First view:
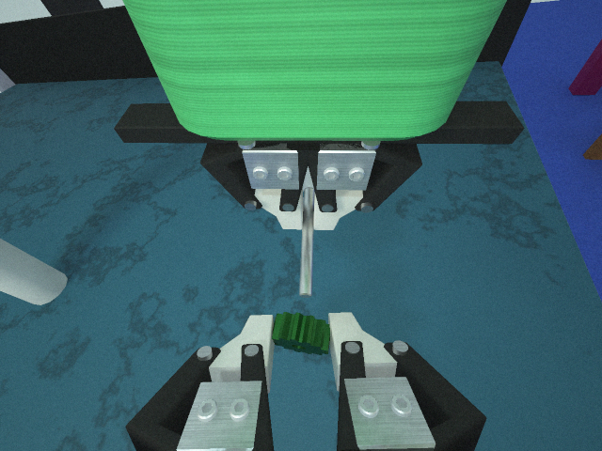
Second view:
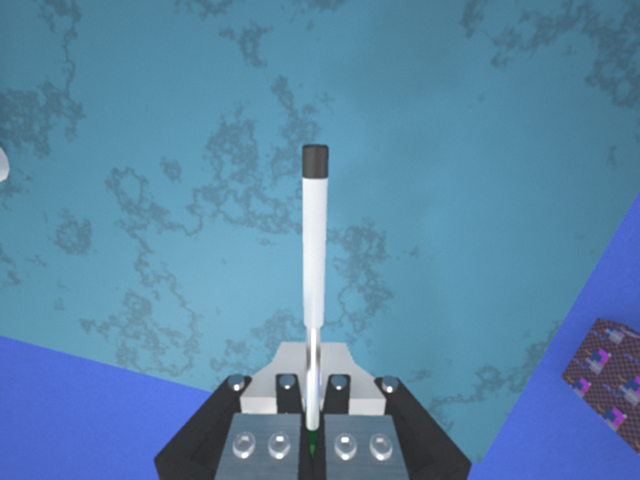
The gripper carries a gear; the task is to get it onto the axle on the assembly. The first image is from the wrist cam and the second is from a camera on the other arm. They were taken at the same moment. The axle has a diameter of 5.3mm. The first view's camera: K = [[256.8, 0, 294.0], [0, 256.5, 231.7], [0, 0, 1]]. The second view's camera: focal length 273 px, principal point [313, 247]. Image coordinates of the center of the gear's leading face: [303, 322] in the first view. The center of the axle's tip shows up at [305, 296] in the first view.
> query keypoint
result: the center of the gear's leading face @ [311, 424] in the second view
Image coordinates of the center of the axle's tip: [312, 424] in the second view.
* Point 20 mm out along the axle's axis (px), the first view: [303, 351]
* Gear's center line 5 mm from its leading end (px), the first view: [300, 335]
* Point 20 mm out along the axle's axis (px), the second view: [312, 453]
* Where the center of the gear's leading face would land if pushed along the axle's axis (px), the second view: [311, 411]
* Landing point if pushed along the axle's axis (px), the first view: [304, 300]
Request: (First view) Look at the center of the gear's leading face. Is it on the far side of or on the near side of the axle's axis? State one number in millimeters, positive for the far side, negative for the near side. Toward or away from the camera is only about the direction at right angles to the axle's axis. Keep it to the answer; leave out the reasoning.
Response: 5.8
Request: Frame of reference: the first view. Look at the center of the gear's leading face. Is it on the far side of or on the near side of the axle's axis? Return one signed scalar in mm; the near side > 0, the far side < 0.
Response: -5.8
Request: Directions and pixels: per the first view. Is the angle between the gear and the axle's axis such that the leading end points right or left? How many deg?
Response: Right, 8 degrees
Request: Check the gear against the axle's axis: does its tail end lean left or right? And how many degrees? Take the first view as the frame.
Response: Left, 8 degrees
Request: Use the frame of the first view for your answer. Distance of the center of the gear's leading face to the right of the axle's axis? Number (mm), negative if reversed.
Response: -0.6
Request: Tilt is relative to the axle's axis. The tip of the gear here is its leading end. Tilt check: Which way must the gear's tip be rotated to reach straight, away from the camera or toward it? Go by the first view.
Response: The tip must be rotated 4° toward the camera.
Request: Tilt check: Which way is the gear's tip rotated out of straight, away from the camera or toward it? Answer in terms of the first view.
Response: The tip is rotated 4° away from the camera.
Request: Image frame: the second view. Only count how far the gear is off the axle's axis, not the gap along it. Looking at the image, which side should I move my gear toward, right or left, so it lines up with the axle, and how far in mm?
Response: Right, 0.7 mm
